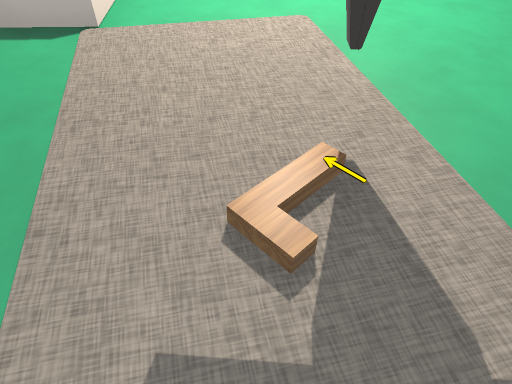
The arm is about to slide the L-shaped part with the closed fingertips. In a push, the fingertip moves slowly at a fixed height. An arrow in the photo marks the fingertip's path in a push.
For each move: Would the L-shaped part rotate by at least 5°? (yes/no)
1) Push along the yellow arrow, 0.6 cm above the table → yes
